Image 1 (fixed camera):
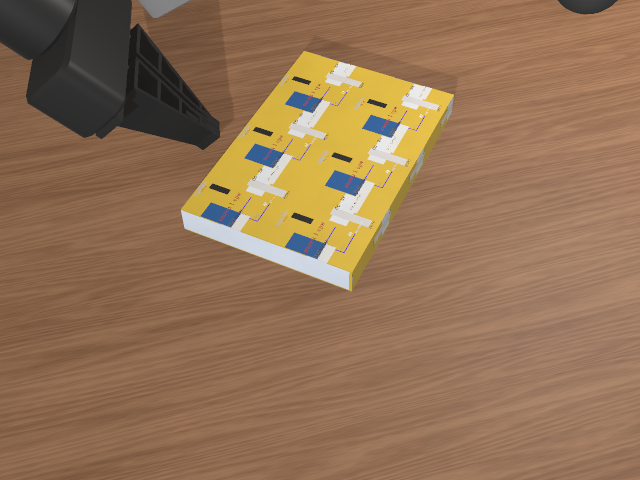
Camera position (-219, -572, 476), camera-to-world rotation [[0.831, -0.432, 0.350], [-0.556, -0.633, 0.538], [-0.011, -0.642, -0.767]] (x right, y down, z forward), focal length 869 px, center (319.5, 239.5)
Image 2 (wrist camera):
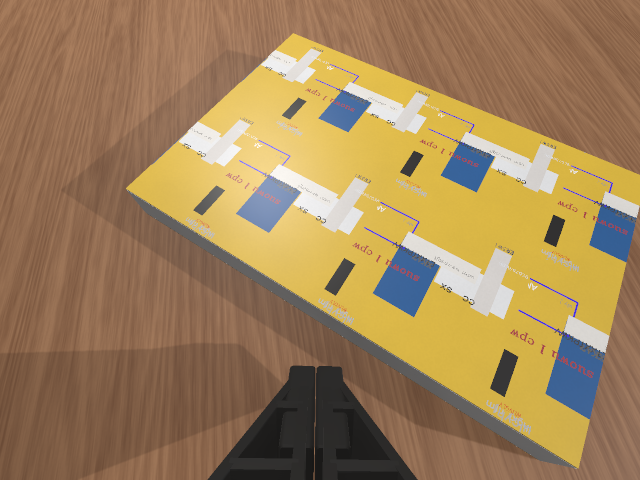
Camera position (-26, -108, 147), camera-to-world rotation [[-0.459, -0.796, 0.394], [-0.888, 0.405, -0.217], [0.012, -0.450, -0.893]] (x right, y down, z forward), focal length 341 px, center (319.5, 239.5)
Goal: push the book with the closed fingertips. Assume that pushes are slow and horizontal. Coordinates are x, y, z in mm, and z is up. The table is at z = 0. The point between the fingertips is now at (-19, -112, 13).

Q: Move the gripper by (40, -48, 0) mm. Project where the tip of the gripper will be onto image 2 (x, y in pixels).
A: (371, 245)

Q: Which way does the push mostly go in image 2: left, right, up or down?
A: up

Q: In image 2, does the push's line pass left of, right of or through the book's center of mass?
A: Through it

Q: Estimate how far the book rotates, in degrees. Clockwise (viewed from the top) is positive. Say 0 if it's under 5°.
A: 0

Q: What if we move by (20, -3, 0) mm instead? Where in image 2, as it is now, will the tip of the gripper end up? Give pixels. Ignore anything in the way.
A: (299, 334)
